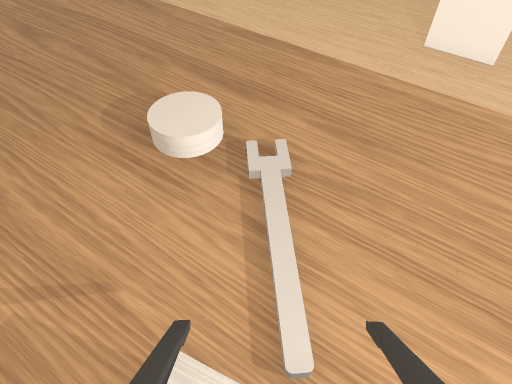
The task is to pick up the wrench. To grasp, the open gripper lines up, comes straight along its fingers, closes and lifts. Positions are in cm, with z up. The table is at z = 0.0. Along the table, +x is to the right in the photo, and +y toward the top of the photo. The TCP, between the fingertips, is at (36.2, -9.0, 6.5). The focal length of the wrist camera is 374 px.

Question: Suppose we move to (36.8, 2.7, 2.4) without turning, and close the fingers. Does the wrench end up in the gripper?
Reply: No.

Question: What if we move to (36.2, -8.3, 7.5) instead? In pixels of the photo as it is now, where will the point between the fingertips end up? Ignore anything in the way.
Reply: (278, 299)

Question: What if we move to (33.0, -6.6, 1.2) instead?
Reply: (217, 319)
